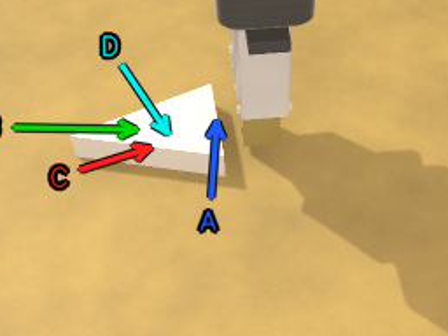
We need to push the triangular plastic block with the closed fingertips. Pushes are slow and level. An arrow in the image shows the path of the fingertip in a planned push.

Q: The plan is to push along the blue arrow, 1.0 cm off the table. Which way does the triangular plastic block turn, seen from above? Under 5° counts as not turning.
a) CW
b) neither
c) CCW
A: c
